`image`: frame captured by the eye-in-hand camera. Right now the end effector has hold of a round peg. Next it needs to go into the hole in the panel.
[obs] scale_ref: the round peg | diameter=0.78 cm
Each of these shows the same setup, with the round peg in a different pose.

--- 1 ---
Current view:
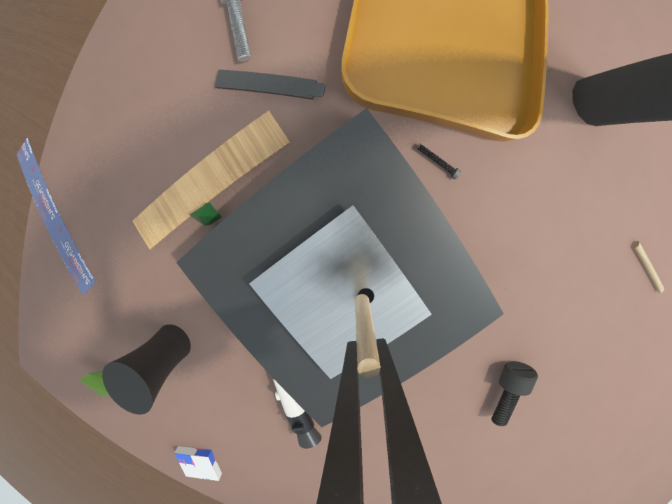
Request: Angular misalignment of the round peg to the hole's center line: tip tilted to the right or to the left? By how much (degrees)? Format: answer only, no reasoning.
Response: 0°

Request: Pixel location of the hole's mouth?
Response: (365, 296)

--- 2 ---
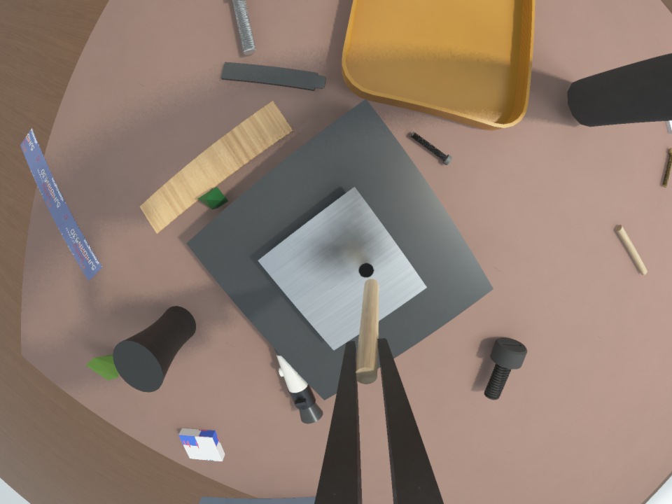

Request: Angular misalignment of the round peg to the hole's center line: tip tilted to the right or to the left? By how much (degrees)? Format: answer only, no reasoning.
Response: 8° right

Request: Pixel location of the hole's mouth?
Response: (366, 270)
